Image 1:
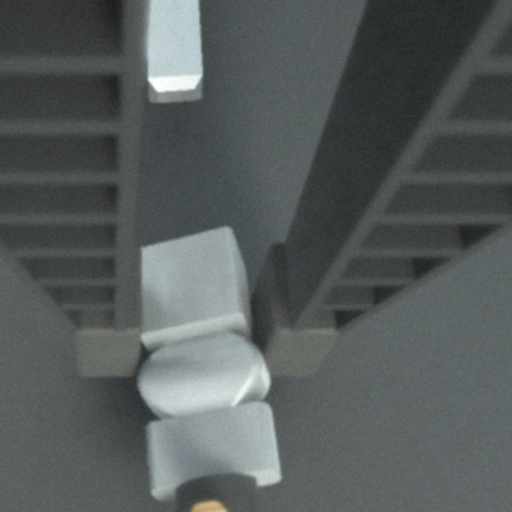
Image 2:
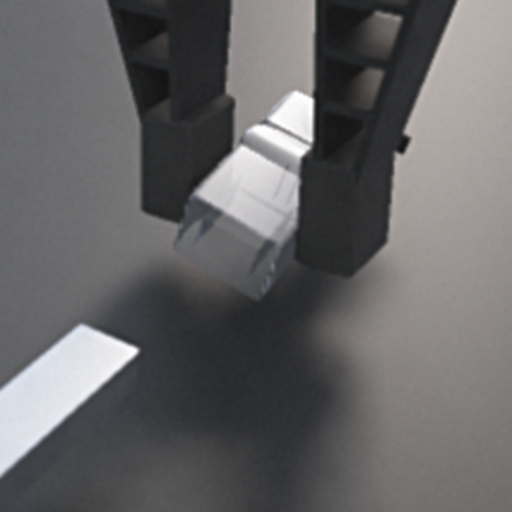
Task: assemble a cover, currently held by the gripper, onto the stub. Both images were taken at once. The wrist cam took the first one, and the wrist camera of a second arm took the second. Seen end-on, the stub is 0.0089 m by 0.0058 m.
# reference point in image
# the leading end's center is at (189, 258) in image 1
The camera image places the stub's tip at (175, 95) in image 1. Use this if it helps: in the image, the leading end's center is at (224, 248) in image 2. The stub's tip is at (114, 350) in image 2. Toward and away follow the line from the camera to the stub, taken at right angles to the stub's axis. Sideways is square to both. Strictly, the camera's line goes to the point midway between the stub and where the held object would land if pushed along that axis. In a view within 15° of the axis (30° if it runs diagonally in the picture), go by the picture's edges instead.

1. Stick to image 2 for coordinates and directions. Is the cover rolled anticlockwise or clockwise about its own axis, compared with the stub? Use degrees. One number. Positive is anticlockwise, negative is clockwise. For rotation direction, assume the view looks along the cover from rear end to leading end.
+15

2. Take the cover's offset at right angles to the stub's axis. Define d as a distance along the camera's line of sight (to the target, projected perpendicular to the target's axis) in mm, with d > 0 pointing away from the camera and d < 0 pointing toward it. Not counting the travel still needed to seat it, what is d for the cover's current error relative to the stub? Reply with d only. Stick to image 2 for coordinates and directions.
1.2

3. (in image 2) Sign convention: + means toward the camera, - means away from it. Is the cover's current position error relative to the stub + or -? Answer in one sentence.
The error is -.

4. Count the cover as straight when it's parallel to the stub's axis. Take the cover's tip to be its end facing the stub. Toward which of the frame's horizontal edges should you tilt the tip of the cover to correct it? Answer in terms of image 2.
Toward the top edge

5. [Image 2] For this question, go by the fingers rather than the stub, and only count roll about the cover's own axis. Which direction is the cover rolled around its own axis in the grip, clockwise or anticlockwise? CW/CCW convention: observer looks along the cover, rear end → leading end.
anticlockwise
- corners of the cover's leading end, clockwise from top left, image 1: (131, 249), (230, 224), (245, 267), (153, 289)
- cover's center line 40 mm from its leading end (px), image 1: (216, 496)
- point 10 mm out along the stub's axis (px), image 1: (177, 146)
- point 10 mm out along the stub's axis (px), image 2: (156, 313)
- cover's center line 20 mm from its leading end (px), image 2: (283, 181)
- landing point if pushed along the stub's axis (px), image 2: (107, 351)
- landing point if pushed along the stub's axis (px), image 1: (182, 98)
